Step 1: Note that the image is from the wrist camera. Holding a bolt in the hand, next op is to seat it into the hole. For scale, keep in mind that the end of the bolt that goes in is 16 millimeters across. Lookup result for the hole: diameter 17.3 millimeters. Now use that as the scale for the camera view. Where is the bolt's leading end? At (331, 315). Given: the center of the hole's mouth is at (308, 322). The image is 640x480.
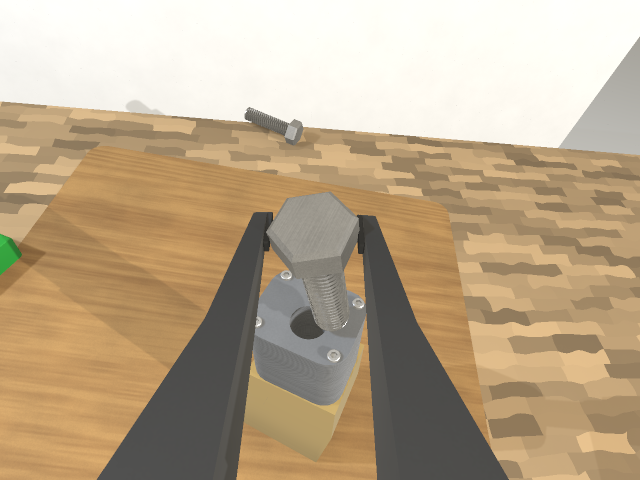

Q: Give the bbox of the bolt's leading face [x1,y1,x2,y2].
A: [315, 300, 348, 330]
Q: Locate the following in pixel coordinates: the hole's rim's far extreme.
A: (310, 306)
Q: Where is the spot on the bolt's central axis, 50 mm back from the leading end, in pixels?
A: (318, 254)
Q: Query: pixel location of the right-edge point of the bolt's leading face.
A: (348, 315)
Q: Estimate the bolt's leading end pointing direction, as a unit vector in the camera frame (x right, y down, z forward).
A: [0.11, 0.57, 0.81]
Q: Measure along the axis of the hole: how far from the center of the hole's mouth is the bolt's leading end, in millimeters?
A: 6.2 mm
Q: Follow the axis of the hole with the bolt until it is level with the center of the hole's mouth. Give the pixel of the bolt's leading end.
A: (330, 322)
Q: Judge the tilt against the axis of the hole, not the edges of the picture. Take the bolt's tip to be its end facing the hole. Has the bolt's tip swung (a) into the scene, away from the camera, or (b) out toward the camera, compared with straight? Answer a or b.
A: a
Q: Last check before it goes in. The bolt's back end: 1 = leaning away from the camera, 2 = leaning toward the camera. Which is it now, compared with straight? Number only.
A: 2
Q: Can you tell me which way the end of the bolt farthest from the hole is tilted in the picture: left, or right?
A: Left
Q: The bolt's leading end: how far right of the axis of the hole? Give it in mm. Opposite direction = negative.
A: +10.0
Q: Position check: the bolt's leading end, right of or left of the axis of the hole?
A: right
